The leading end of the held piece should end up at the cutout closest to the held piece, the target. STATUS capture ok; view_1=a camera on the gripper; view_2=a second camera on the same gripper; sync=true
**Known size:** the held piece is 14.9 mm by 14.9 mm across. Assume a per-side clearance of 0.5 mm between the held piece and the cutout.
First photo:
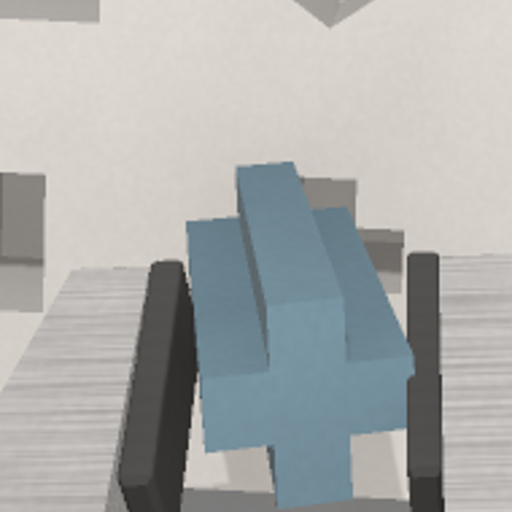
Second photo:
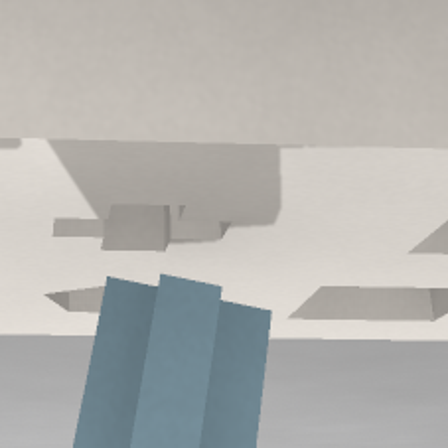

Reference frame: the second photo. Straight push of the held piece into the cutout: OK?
Not yet. Tilt the held piece's rear end 11° right, pivoting on its tip. Roll it 5° clockwise, as seen from its rear end. Move the held piece 4.2 mm left and 3.7 mm toward the camera. Then push it straight in.
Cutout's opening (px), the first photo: (321, 258)
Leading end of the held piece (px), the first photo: (268, 241)
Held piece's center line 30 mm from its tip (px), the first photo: (302, 374)
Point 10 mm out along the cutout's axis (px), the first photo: (311, 294)
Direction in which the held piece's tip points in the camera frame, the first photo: [-0.18, -0.12, 0.98]
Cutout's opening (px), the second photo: (140, 229)
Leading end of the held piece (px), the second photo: (187, 300)
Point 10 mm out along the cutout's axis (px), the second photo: (141, 346)
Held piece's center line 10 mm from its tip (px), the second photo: (168, 418)
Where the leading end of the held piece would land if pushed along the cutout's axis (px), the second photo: (185, 239)
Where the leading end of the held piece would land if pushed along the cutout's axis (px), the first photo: (275, 223)

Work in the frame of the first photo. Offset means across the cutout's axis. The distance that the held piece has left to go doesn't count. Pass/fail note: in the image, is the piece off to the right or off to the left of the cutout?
Off to the left
